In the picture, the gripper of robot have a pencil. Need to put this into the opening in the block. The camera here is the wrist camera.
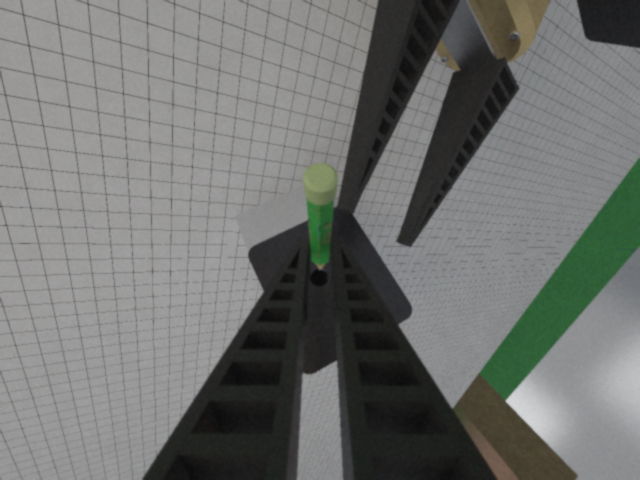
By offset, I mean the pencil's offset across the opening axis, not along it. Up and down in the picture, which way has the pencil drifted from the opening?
Up
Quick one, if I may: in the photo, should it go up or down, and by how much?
Down, 1.8 mm
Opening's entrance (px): (319, 277)
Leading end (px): (320, 268)
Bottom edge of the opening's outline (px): (319, 285)
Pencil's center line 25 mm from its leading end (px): (320, 253)
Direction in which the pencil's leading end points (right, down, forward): [0.00, 0.38, 0.93]
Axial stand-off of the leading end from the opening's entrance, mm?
Hard to tell when looking along the axis: about 2 to 19 mm. A look from the side would settle it.
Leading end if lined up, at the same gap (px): (319, 271)
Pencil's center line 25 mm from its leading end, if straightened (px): (320, 253)
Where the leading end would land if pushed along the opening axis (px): (320, 274)
